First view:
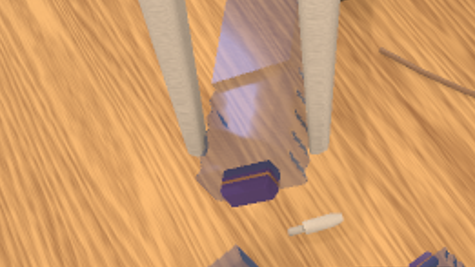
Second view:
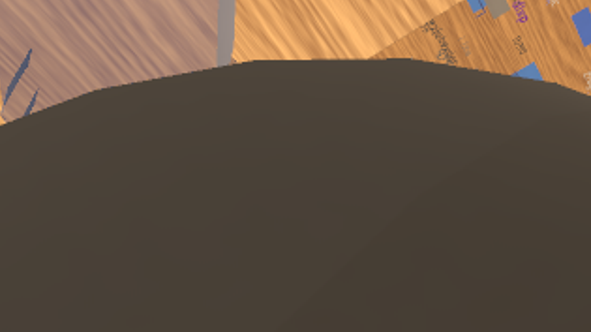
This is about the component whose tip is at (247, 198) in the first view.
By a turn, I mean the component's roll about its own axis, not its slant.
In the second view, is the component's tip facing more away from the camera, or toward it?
Away
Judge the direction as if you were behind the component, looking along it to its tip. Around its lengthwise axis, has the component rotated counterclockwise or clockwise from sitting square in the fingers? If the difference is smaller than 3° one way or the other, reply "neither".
Clockwise
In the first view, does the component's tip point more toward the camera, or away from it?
Toward
